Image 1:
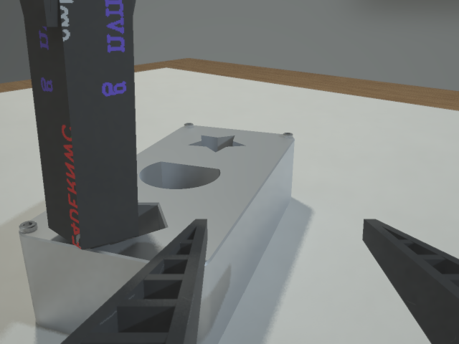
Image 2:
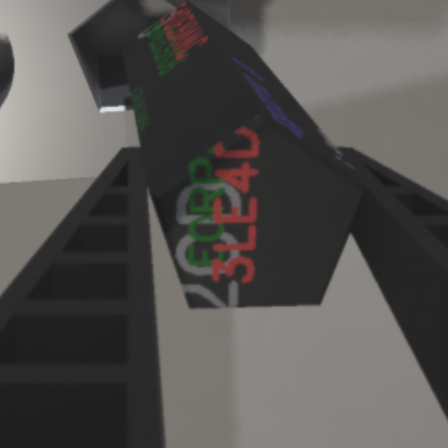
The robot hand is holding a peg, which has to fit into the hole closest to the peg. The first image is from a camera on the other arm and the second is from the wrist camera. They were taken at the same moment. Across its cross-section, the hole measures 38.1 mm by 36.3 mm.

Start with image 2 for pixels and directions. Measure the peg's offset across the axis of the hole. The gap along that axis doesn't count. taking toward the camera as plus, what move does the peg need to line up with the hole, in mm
+7 mm

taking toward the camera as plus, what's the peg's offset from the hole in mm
-7 mm

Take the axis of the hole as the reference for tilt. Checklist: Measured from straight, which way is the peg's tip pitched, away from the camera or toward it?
The tip is pitched 3° away from the camera.

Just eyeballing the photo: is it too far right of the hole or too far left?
It's too far right.

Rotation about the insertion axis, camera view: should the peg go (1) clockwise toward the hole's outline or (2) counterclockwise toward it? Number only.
2

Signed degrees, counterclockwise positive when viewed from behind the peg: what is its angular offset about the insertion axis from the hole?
-3

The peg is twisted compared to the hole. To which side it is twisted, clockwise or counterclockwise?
Clockwise
